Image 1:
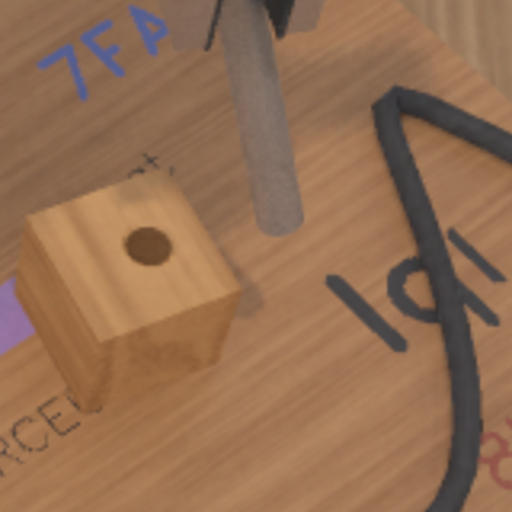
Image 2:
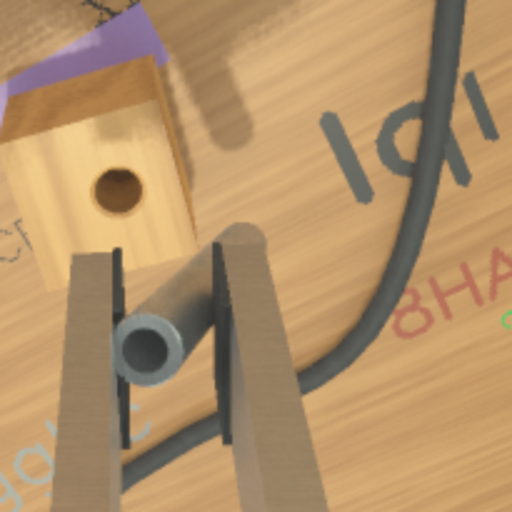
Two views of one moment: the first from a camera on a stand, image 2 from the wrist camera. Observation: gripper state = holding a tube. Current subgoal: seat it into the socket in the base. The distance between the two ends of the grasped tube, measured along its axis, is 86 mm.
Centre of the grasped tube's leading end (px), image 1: (280, 220)
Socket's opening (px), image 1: (149, 244)
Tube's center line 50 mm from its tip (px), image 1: (245, 33)
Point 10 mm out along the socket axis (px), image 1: (155, 217)
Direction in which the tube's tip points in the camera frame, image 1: [0.29, 0.69, 0.67]
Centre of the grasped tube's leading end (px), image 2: (242, 246)
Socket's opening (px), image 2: (118, 192)
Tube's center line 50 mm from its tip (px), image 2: (196, 295)
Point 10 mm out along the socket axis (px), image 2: (118, 212)
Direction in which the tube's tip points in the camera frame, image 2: [0.28, -0.29, 0.91]
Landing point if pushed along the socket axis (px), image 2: (236, 218)
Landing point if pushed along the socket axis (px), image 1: (269, 255)
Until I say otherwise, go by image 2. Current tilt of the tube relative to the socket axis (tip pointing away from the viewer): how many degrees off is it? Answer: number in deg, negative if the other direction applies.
18
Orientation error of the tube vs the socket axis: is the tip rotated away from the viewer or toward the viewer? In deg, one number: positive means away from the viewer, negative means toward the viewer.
18
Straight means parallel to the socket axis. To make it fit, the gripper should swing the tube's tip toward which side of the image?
Left
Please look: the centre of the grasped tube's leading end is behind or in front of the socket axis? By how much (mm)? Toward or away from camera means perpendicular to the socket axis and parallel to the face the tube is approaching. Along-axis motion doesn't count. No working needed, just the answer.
Behind, 9 mm
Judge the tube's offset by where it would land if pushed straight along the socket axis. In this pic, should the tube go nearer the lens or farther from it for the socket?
Nearer
